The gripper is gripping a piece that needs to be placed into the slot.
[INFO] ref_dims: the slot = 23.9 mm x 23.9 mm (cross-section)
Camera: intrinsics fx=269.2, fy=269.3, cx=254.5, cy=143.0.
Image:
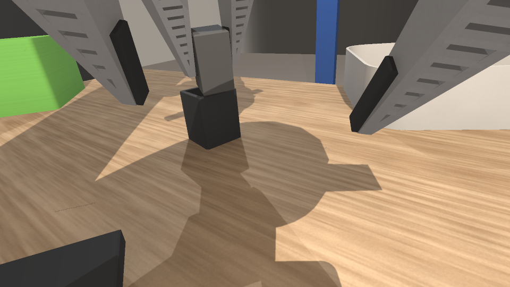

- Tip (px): (215, 87)
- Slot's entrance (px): (207, 89)
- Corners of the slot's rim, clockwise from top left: (184, 90), (213, 84), (230, 88), (201, 96)
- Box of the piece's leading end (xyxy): [198, 80, 233, 96]
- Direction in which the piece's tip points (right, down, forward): [0.05, 0.82, 0.57]
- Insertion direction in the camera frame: [0.07, 0.90, 0.43]
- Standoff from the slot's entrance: 3 mm
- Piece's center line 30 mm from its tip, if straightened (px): (208, 40)
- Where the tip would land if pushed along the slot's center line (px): (215, 92)

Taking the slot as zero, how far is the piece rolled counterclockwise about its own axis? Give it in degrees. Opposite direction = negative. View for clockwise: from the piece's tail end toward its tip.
-17

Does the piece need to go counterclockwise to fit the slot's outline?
Yes

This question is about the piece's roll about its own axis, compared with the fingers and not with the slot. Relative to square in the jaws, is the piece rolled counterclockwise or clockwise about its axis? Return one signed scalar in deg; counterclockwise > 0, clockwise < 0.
-17

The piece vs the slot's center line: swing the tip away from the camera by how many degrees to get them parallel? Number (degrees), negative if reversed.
-9

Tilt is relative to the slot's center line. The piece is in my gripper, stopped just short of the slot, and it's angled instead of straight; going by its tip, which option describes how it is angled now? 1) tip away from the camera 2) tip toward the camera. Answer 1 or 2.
1

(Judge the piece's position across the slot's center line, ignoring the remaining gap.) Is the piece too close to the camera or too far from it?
Too close

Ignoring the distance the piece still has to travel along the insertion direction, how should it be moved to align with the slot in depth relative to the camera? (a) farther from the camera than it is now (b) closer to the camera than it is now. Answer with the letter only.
a

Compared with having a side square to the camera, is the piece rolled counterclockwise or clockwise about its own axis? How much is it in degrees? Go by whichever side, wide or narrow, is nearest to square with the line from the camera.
Counterclockwise, 13°

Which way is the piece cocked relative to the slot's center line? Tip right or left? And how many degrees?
Right, 1°

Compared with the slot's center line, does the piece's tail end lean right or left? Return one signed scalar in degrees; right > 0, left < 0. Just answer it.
-1
